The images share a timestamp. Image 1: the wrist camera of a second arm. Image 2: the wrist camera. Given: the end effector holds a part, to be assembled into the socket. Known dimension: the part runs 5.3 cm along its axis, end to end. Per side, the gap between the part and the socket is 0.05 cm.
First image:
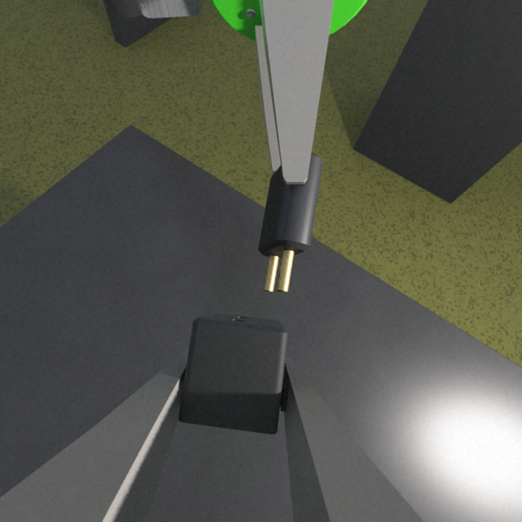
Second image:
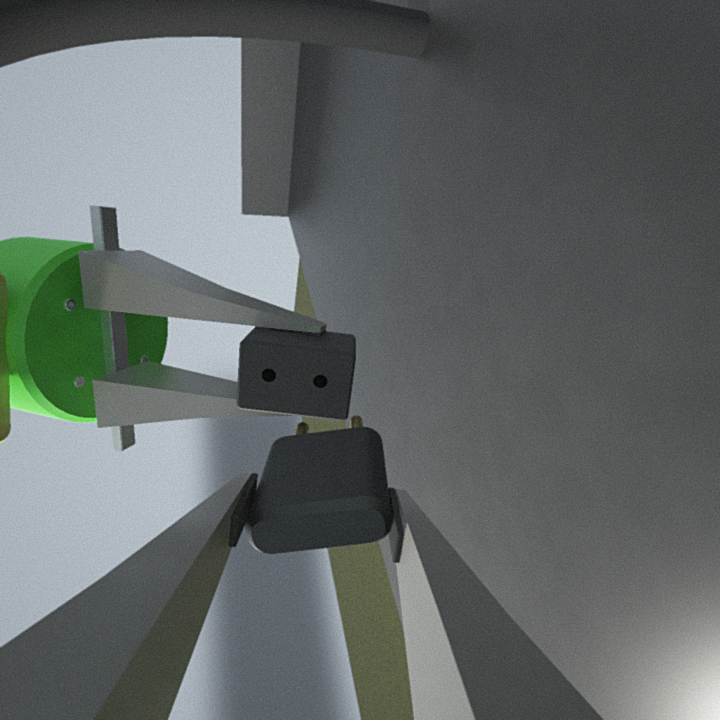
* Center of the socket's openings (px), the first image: (240, 318)
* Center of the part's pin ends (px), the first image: (274, 291)
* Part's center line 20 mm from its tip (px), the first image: (282, 243)
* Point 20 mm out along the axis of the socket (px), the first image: (247, 262)
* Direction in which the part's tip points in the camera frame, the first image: [-0.17, 0.98, -0.14]
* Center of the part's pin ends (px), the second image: (329, 423)
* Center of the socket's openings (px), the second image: (294, 378)
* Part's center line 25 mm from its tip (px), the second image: (325, 464)
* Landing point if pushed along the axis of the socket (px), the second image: (331, 410)
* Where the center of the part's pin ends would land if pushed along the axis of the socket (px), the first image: (271, 320)
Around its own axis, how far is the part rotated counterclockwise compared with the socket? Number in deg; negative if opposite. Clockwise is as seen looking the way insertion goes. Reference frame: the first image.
15.0
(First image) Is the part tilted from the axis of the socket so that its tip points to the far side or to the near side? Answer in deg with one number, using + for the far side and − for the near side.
-0.5
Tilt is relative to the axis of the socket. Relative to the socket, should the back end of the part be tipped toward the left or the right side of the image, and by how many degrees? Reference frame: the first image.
Toward the left side, 2.8 degrees
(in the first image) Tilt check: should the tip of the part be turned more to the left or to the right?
right
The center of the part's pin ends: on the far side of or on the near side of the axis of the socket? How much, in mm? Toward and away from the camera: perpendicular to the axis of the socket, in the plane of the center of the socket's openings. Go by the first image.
14.5 mm to the far side
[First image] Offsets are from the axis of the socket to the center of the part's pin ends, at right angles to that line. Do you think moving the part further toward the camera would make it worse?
No
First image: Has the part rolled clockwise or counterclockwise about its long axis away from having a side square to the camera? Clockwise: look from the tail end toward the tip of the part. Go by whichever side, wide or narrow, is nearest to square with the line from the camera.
Counterclockwise
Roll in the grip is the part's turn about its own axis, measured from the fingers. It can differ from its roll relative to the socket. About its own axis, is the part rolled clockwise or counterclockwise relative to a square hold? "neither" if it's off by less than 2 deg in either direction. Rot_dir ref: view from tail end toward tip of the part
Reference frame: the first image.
Counterclockwise
